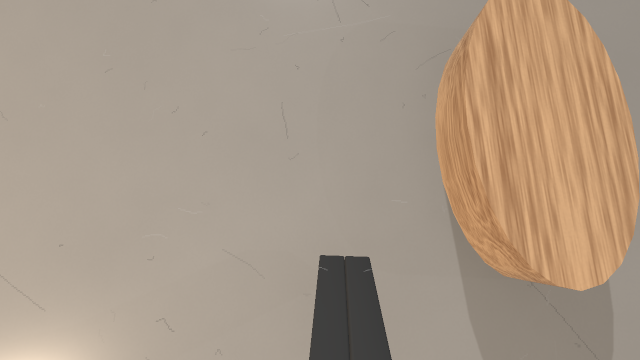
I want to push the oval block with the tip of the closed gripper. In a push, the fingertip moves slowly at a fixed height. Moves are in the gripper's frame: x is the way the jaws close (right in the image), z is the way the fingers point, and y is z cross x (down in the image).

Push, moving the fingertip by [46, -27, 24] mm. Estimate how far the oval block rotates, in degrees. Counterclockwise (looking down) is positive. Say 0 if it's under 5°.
0
